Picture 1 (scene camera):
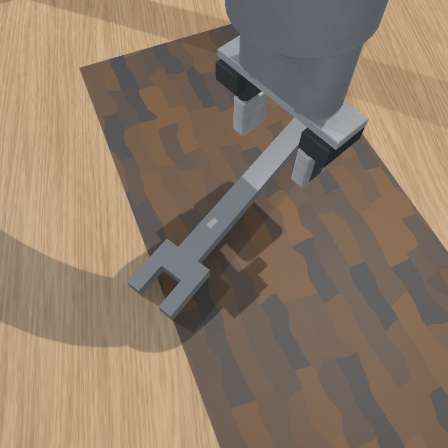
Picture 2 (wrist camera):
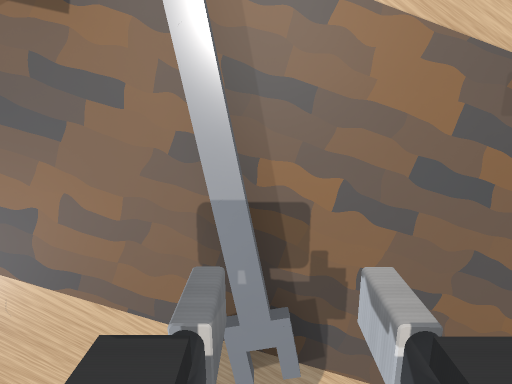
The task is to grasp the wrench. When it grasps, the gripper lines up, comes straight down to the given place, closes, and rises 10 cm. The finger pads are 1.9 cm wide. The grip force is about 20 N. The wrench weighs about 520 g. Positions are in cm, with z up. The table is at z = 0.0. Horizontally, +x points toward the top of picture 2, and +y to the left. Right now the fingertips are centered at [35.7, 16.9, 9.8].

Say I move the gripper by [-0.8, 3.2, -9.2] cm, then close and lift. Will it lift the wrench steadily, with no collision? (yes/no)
yes

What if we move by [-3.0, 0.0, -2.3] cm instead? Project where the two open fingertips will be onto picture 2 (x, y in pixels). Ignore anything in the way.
[232, 328] and [336, 328]

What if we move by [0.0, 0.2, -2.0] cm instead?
[226, 267] and [339, 267]

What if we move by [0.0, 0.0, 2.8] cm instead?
[214, 357] and [391, 358]

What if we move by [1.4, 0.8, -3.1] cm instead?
[213, 224] and [320, 224]
